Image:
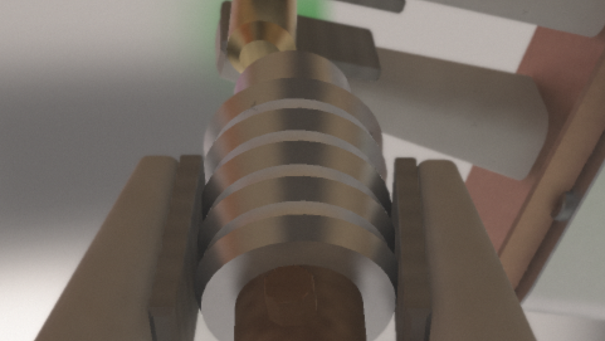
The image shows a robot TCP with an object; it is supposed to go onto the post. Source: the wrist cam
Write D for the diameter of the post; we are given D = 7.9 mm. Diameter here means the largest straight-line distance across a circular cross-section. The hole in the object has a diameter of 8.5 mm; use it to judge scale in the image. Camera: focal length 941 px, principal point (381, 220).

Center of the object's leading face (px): (292, 97)
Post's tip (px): (261, 58)
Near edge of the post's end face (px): (261, 40)
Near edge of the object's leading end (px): (295, 48)
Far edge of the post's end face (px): (260, 76)
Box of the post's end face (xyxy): [239, 40, 282, 76]
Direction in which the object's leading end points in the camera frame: [-0.09, -0.71, 0.70]
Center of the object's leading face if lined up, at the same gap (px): (258, 96)
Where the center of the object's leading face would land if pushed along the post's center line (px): (293, 59)

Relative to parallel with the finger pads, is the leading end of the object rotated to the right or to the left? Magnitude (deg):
Left, 3°

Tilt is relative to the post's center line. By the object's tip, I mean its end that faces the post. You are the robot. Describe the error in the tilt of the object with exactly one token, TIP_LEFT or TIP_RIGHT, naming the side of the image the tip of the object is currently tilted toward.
TIP_LEFT

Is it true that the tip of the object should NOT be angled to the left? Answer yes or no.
yes

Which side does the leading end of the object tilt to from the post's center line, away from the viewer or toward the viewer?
Toward

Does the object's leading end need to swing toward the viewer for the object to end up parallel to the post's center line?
No
